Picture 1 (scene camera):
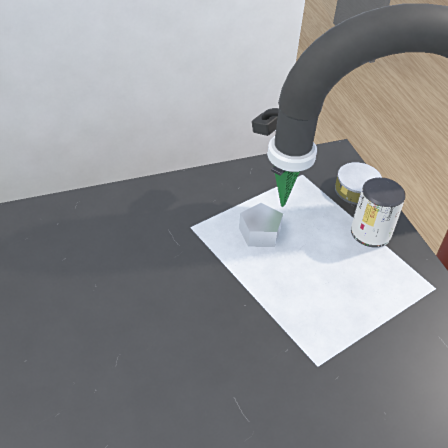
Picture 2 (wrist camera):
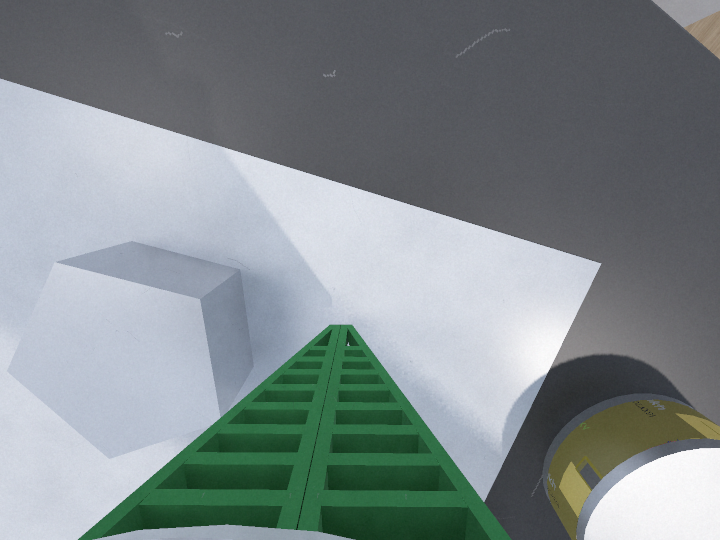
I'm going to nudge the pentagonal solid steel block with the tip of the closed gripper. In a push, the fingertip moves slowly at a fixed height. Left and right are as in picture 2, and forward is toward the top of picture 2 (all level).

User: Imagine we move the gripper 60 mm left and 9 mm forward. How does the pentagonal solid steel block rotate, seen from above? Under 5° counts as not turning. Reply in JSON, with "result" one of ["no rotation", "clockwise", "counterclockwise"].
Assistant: {"result": "counterclockwise"}
